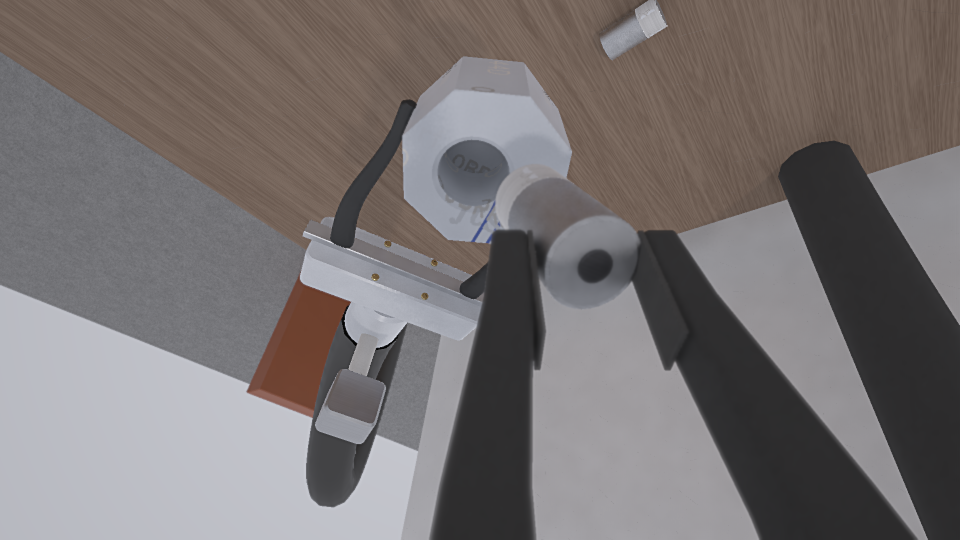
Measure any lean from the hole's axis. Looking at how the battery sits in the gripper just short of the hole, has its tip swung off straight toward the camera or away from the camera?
Its tip has swung 10° away from the camera.

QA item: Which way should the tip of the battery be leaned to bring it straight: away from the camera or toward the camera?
The tip should be leaned 10° toward the camera.

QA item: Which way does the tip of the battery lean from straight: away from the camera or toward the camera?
The tip leans 10° away from the camera.

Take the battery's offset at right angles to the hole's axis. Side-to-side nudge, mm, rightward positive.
-21 mm

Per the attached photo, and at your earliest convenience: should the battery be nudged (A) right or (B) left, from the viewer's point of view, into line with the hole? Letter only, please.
B

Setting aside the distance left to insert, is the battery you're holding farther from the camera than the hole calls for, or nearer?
Nearer

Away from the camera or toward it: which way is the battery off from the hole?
toward

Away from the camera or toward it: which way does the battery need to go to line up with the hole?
away

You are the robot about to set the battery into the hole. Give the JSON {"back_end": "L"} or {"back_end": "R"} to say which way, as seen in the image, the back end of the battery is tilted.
{"back_end": "R"}
